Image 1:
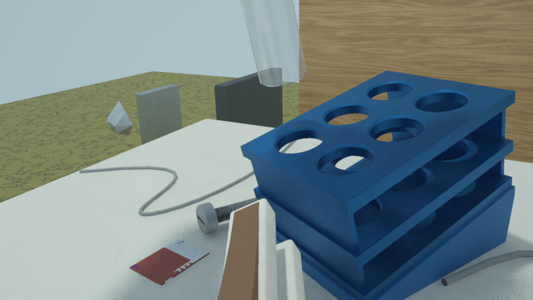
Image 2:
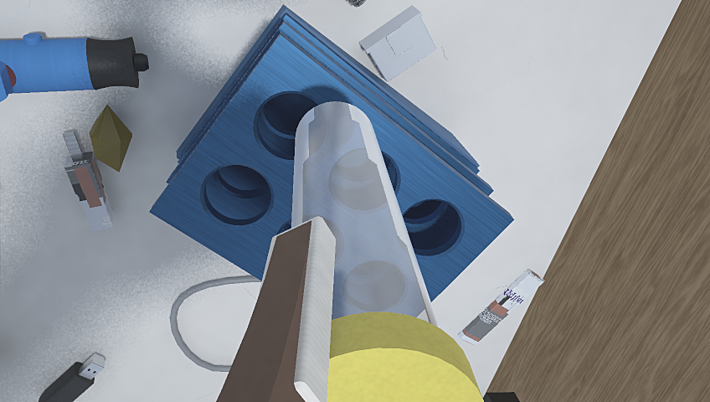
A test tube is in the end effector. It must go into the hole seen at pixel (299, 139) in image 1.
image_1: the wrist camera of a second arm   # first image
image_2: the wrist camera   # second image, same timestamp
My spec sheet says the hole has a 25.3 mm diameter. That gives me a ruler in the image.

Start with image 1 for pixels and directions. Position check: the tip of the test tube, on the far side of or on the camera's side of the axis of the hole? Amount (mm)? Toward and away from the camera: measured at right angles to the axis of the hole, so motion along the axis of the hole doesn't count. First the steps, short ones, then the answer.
Image 1: tip at (283, 78), hole at (299, 139)
Image 2: tip at (335, 139), hole at (291, 128)
Let g be the gap along the axis, d the offset away from image 1's camera, and s the offset to the right in image 1
s ≈ -0.7 mm
In image 1 it looks 33.1 mm out along the axis: 0.89 g + 0.45 d = 33.1
In image 2 it looks 13.6 mm across the axis (right is positive): 0.9 d + 0.44 s = 13.6
Solving: g = 29.4 mm, d = 15.5 mm
Final answer: 15.5 mm to the far side
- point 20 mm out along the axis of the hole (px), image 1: (290, 104)
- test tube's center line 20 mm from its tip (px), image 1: (275, 40)
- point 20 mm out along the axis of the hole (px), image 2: (290, 147)
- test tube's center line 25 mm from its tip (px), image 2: (339, 170)
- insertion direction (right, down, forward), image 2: [-0.07, -0.42, 0.90]
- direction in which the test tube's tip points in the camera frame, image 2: [-0.08, -0.44, 0.90]
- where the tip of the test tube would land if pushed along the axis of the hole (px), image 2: (331, 112)
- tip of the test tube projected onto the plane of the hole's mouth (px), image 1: (294, 127)
